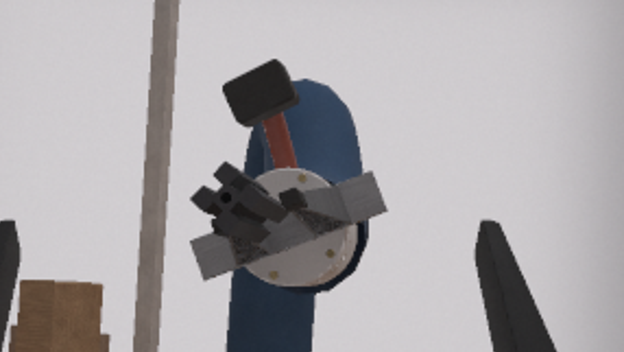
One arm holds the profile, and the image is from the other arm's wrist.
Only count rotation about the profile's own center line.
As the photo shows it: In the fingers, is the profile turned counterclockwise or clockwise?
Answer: counterclockwise
